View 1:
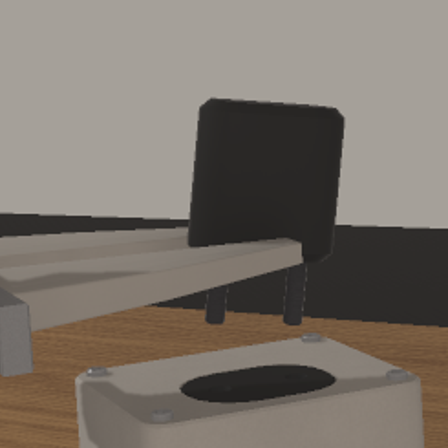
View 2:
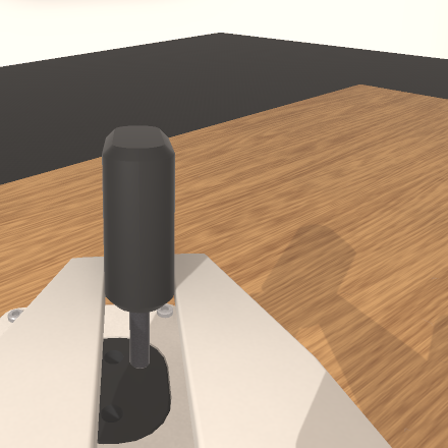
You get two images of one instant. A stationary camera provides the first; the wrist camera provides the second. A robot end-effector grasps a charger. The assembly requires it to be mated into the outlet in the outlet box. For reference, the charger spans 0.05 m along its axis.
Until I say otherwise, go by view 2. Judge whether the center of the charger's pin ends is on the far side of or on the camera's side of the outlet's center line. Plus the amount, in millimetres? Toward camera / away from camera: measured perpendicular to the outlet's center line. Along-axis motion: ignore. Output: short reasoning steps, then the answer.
View 2: tip at (139, 340), outlet at (112, 383)
View 1: tip at (253, 323), outlet at (258, 382)
Let g be the gap along the axis, d the offset away from view 2's camera, and s the offset to the right in view 2
s ≈ 7.0 mm
In view 2 it looks 8.8 mm out along the axis: 0.73 g + 0.68 d - 0.02 s = 8.8
In view 1 it looks -0.2 mm across the axis (right is positive): 0.91 d + 0.42 s = -0.2
Solving: g = 15.5 mm, d = -3.5 mm
Final answer: 3.5 mm to the camera's side

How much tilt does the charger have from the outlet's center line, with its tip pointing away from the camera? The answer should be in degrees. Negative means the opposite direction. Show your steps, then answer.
Tip at (139, 340)
30 mm back along its center line: (138, 220)
If it were straight, that would be at (134, 228)
The difference has a component of 9.6 px away from the camera
At about 2.1 px/mm, that's 9.6 / 2.1 = 4.6 mm
Its tail end leans asin(4.6 / 30) = 9° that way, so its tip points towards the camera
Final answer: -9

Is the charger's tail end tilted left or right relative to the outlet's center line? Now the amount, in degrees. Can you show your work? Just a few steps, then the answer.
Tip at (139, 340)
30 mm back along its center line: (138, 220)
If it were straight, that would be at (134, 228)
The difference has a component of 4.9 px right
At about 4.46 px/mm, that's 4.9 / 4.46 = 1.1 mm
Its tail end leans asin(1.1 / 30) = 2° that way, so its tip points left
Final answer: 2° right

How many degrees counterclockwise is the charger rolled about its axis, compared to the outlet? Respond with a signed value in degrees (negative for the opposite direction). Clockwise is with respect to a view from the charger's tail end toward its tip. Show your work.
Across its tip, its midline runs from (130, 340) to (147, 340)
Matched to the outlet, that would run from (130, 340) to (147, 340)
So it's rolled about 0°
Final answer: 0

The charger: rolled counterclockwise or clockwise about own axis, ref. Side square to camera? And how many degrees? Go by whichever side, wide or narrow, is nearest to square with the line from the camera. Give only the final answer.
1° counterclockwise
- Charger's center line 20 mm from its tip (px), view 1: (261, 235)
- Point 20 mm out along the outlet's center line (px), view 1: (252, 296)
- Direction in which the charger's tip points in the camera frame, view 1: [-0.09, 1.00, 0.04]
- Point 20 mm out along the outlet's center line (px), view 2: (108, 317)
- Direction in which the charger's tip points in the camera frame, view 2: [0.01, 0.98, 0.18]
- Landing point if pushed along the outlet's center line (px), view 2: (141, 392)
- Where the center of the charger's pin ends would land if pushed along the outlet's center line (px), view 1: (257, 391)
